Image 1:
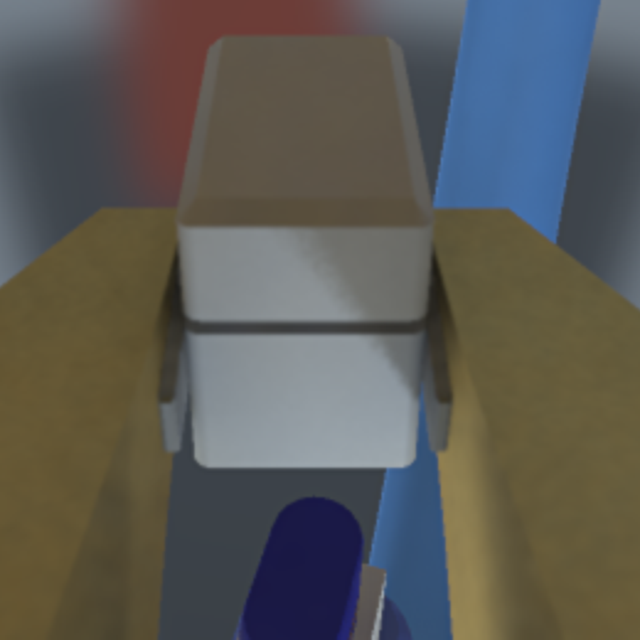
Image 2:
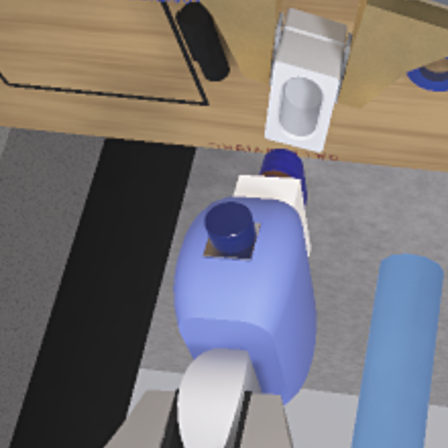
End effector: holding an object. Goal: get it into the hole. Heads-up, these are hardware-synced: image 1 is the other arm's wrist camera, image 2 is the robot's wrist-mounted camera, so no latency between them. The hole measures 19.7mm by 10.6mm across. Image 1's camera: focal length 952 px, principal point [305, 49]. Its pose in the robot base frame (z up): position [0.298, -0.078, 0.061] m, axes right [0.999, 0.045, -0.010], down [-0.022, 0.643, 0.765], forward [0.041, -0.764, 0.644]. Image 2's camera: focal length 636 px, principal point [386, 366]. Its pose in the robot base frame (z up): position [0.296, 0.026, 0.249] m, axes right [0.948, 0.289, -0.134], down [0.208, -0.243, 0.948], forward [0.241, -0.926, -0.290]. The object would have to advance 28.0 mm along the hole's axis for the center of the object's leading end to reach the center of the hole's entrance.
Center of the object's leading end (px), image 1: [305, 573]
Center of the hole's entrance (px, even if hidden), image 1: [305, 340]
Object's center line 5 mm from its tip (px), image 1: [303, 605]
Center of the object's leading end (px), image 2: [286, 177]
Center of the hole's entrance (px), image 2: [300, 110]
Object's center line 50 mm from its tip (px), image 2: [243, 346]
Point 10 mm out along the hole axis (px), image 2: [295, 135]
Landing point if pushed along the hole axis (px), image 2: [301, 101]
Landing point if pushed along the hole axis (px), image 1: [305, 366]
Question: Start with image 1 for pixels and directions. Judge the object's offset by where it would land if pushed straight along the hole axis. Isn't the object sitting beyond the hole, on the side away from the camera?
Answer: No
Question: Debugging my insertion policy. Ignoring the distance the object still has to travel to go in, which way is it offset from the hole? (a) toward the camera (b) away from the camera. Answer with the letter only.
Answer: a
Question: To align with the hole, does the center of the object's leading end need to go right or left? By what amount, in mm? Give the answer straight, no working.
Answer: 0.0 mm
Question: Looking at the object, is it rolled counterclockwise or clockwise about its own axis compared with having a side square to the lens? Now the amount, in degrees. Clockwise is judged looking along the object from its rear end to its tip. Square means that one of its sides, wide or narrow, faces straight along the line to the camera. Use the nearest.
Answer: Counterclockwise, 13 degrees
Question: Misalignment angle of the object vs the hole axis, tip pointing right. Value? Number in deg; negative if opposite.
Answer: +2
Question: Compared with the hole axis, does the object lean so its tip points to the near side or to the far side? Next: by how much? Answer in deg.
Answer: Far side, 1 degree
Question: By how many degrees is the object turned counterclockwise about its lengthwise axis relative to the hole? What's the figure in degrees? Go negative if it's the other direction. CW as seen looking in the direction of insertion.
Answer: +16
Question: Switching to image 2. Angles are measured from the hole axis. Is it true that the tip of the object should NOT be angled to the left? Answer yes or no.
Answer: no
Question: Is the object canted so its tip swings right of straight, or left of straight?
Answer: Right
